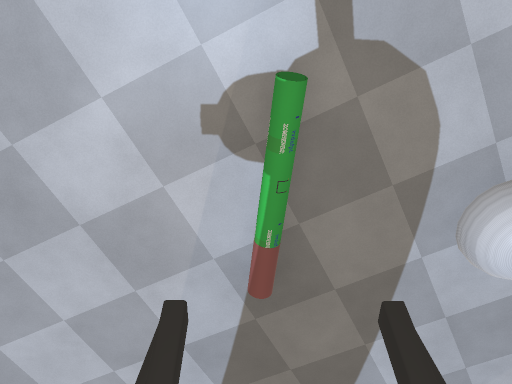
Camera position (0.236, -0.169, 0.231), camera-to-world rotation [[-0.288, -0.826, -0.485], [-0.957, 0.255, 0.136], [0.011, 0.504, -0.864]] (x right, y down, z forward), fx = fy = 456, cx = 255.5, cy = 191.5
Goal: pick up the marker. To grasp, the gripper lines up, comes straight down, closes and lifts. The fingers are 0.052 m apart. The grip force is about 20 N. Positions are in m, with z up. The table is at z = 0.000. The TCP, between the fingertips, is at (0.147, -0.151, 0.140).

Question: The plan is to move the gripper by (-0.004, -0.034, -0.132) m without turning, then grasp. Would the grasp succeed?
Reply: No.

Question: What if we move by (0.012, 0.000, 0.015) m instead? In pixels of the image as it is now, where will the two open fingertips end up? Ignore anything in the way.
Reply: (161, 322) and (387, 323)
